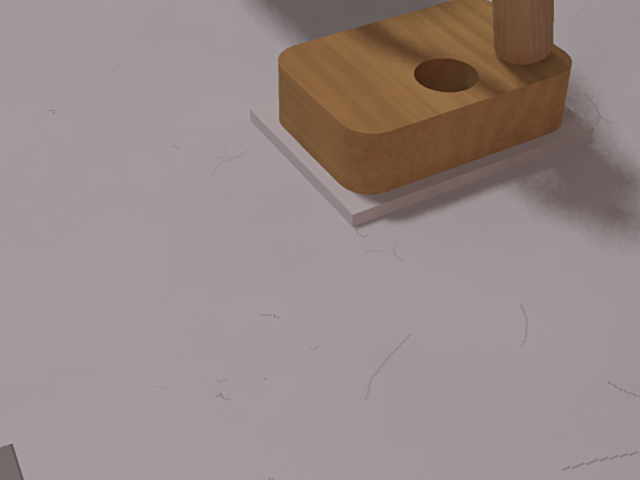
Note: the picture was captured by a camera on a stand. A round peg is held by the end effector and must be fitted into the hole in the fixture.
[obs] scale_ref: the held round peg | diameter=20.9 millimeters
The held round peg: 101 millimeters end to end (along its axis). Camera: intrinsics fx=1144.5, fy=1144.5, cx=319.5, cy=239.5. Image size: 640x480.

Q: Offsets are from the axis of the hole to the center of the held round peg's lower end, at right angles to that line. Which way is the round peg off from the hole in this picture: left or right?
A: right

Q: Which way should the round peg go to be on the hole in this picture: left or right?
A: left

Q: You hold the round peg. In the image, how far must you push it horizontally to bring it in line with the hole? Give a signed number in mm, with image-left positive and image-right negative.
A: +25.6 mm

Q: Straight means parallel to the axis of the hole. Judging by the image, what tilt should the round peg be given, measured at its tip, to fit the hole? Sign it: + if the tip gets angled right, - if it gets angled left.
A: -7°

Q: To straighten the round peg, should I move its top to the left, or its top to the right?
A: Top to the right

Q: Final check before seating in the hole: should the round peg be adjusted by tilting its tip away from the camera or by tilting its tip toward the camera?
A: It should be adjusted by tilting its tip 13° toward the camera.

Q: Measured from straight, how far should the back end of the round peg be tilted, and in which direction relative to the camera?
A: 13°, away from the camera

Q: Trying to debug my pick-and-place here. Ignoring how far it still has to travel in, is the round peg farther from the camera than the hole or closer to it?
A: Farther

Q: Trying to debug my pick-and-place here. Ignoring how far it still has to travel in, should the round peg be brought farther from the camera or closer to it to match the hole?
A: Closer

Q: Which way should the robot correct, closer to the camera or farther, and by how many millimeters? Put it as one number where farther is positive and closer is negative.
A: -19.2 mm
